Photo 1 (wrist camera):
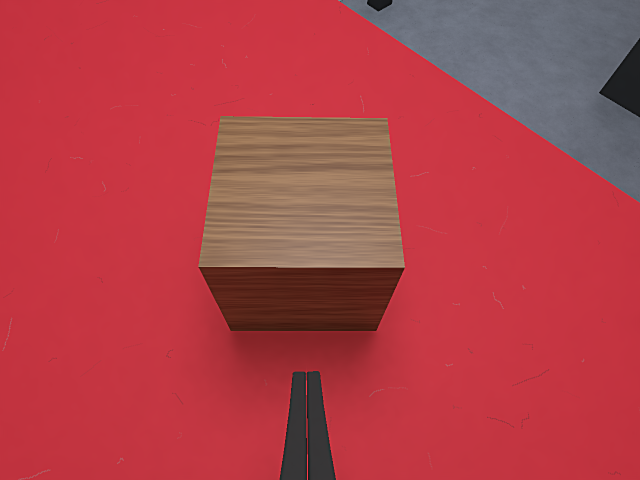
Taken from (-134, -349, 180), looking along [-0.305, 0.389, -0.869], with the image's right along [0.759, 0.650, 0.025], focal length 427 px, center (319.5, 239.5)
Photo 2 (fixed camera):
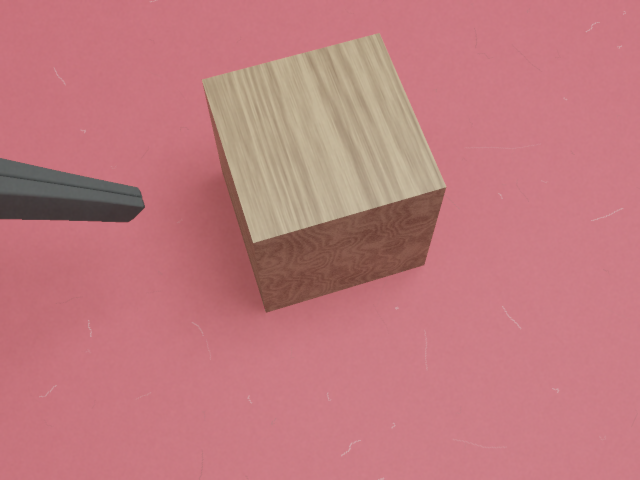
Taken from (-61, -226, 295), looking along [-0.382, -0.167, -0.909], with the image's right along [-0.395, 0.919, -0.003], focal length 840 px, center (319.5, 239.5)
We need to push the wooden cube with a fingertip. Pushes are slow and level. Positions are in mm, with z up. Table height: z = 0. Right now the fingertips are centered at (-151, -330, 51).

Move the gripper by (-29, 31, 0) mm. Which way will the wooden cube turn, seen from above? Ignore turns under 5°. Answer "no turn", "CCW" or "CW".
no turn

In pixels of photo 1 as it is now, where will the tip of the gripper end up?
(304, 255)

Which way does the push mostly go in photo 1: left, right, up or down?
up

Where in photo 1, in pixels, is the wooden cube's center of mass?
(304, 231)

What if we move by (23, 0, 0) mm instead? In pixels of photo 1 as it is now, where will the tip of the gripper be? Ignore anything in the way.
(368, 439)

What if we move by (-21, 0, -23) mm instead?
(263, 357)

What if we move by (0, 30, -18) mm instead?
(362, 327)

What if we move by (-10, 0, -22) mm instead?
(283, 375)
